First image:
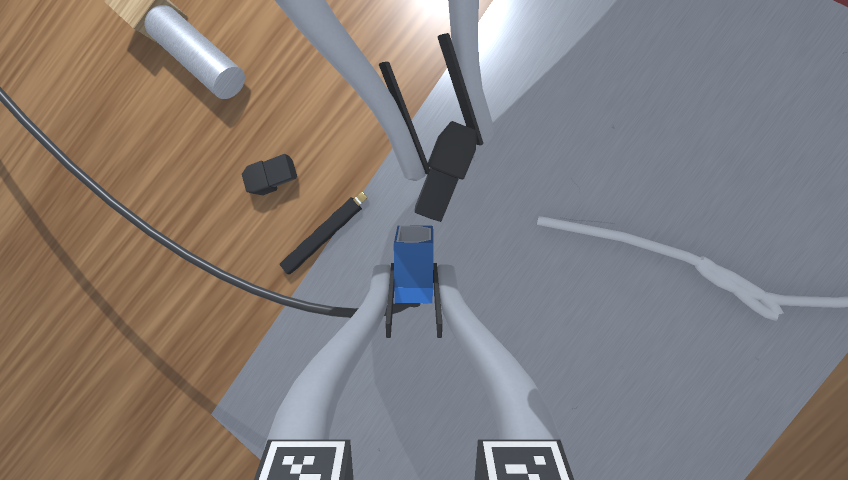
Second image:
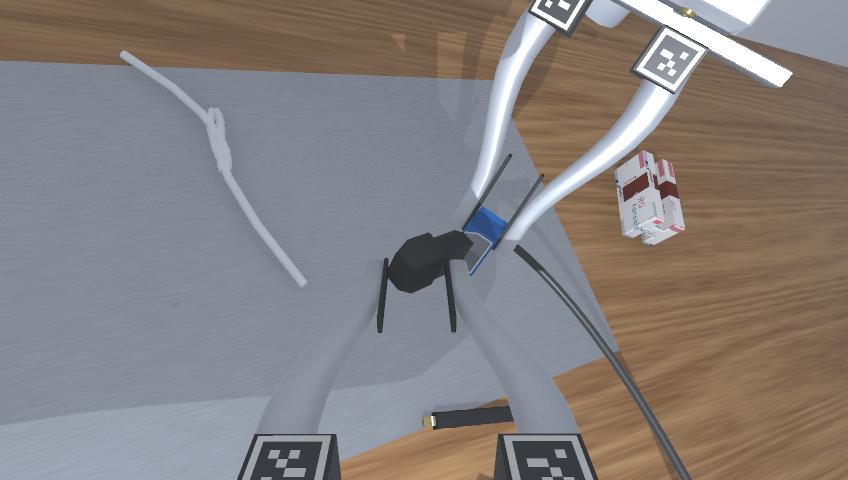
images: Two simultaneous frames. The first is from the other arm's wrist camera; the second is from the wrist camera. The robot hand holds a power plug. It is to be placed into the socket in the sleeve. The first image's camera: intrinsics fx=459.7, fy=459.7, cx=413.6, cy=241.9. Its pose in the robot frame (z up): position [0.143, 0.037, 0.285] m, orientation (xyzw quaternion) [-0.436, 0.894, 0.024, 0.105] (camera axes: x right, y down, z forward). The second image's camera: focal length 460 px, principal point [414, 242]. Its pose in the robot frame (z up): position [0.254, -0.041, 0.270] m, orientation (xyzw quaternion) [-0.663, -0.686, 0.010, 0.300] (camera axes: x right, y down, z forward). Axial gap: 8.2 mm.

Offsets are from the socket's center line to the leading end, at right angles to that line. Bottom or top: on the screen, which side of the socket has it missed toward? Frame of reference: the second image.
top
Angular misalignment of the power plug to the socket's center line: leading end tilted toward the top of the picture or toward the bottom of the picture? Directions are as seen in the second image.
Down
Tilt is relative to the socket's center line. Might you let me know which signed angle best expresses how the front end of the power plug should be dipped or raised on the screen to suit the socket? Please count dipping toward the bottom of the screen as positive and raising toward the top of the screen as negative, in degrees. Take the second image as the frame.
-2°
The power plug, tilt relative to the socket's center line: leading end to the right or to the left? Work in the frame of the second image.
Right
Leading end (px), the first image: [427, 214]
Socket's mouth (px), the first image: [414, 233]
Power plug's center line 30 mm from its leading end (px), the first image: [458, 136]
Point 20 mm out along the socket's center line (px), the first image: [414, 181]
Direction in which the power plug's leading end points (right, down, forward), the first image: [-0.36, 0.91, 0.19]
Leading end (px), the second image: [457, 247]
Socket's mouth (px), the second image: [469, 250]
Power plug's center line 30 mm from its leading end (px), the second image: [405, 268]
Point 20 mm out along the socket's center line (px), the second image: [455, 270]
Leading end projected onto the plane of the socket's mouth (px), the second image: [462, 240]
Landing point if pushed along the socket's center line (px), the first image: [427, 235]
